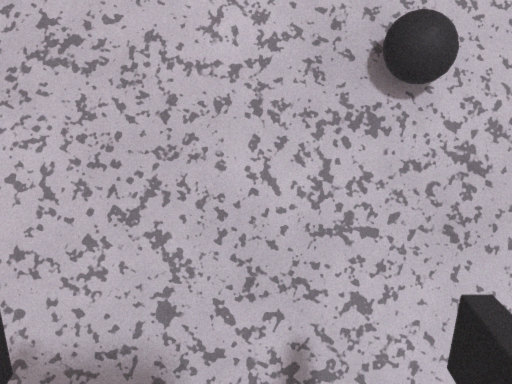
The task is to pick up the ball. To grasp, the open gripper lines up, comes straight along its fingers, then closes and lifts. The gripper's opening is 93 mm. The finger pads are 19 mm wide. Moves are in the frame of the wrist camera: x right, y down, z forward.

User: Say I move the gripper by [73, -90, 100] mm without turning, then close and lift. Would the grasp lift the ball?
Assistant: Yes

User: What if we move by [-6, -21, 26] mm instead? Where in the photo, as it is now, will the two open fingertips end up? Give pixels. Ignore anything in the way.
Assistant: [33, 225] and [390, 225]

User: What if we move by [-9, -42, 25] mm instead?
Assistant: [21, 144] and [380, 147]
